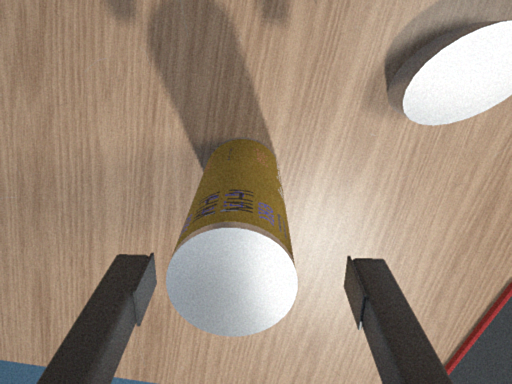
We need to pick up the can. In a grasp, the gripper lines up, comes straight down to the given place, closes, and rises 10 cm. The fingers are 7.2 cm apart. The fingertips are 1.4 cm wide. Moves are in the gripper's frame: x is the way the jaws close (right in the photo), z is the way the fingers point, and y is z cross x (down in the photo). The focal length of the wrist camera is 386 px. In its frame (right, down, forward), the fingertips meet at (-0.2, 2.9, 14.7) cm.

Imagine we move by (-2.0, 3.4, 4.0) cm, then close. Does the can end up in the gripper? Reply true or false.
false

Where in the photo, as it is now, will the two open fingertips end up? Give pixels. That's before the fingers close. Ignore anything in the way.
(141, 278) and (282, 280)

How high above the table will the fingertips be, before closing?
9.9 cm

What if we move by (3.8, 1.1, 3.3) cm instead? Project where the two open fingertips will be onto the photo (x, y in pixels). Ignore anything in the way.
(256, 248) and (408, 250)

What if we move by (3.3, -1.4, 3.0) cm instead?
(245, 204) and (409, 206)

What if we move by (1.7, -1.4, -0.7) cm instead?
(195, 245) and (401, 249)

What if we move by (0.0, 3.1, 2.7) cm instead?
(175, 290) and (326, 292)

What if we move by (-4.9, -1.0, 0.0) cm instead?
(21, 243) and (216, 246)

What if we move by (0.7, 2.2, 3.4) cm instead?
(190, 266) and (339, 269)
